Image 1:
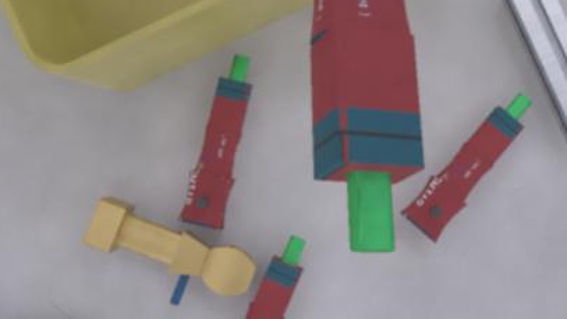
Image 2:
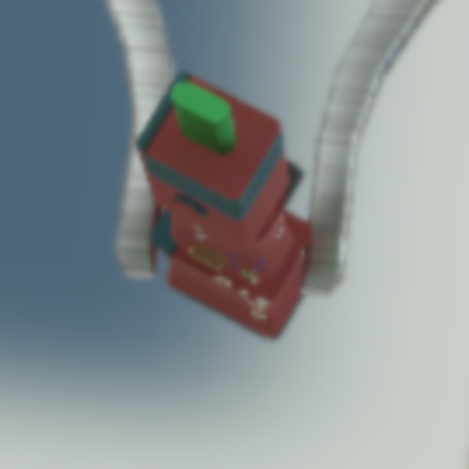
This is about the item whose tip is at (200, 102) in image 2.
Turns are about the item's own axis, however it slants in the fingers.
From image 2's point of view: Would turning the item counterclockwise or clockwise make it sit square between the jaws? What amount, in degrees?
23 degrees counterclockwise
